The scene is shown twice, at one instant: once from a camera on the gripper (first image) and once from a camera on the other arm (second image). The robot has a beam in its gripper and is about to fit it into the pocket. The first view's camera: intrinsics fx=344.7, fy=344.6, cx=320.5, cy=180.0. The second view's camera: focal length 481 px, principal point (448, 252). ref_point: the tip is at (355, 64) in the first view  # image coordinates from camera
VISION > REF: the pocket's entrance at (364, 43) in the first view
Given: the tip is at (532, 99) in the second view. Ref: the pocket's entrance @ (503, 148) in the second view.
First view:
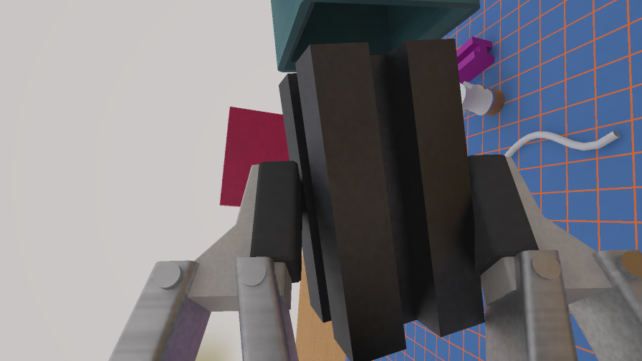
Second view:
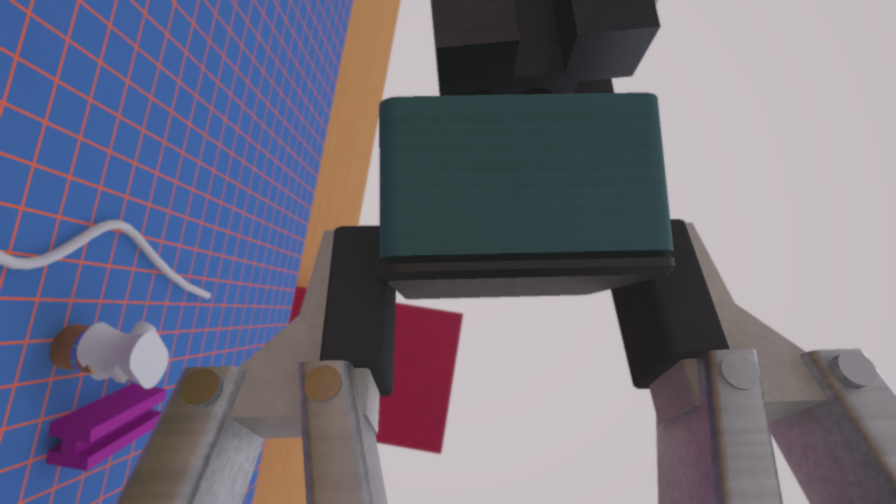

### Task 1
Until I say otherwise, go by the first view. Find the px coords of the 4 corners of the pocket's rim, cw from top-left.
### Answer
(318, 7), (460, 12), (393, 66), (290, 67)
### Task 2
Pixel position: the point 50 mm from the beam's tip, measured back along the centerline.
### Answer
(382, 278)
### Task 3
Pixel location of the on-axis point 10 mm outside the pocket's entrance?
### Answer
(368, 84)
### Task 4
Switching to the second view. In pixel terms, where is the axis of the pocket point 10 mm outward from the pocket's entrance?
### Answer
(500, 93)
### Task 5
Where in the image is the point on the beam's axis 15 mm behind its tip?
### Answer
(521, 21)
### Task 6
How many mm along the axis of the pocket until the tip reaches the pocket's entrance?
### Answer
6.7 mm
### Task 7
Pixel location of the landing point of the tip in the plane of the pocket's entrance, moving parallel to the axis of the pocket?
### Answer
(534, 138)
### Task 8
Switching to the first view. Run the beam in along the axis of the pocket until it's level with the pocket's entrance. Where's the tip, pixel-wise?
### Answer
(352, 35)
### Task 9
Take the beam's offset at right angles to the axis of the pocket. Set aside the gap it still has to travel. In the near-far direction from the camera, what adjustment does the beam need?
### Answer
Move it farther from the camera.
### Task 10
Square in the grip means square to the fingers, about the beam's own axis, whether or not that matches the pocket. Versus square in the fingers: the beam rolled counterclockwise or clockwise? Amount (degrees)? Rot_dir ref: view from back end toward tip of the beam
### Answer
Clockwise, 19°
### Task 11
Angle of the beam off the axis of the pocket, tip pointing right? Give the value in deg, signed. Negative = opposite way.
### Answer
-1
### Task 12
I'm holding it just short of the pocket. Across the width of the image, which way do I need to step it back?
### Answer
To the right.
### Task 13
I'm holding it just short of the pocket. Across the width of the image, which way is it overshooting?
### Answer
To the left.
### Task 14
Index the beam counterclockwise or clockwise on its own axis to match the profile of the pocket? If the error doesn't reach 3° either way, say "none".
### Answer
none
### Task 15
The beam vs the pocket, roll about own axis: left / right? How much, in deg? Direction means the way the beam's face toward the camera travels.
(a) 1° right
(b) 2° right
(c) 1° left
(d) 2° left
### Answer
b
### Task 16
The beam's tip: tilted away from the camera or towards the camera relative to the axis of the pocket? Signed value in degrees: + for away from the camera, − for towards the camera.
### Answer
-6
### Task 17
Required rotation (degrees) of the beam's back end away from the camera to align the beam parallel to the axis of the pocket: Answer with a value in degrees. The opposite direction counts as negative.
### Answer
-6
